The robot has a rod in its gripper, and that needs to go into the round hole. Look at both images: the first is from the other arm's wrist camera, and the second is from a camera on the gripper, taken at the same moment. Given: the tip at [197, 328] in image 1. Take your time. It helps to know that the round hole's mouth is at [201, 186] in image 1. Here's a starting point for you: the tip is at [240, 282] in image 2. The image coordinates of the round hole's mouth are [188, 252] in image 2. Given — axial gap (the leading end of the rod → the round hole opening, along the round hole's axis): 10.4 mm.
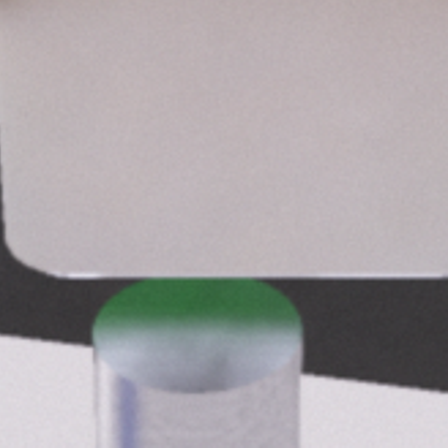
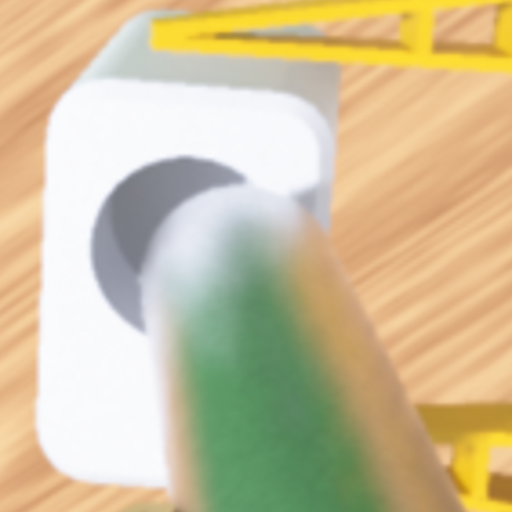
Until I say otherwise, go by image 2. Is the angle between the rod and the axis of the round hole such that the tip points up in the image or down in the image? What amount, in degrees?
up, 1°
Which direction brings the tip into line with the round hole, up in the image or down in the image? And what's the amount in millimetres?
up, 0.2 mm
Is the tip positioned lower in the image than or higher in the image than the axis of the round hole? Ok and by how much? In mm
lower, 0.2 mm
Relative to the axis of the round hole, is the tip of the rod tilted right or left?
left
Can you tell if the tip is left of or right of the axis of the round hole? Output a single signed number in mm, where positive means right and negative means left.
5.4
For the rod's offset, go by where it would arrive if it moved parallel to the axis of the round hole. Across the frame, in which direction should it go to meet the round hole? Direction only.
left
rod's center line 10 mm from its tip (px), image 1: [198, 430]
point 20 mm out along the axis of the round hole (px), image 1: [203, 369]
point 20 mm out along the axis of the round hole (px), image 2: [168, 308]
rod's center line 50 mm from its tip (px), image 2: [301, 479]
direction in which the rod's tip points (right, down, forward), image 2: [-0.15, -0.31, 0.94]
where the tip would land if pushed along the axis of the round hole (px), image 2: [246, 254]
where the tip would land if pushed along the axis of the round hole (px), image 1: [196, 227]
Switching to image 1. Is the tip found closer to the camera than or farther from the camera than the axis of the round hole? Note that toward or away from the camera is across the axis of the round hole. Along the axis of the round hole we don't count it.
closer
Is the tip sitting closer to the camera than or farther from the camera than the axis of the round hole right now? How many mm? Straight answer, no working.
closer, 5.4 mm
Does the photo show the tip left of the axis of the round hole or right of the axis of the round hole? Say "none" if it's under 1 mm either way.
none
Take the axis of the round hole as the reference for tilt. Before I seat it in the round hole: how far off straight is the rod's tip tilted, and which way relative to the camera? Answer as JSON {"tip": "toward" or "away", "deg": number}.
{"tip": "away", "deg": 8}
